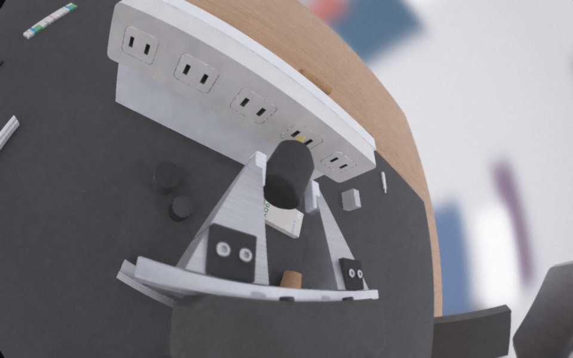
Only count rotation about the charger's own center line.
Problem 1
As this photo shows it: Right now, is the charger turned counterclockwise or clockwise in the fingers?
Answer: Clockwise
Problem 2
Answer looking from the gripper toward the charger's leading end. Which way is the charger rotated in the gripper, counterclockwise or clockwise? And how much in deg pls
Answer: Clockwise, 30°
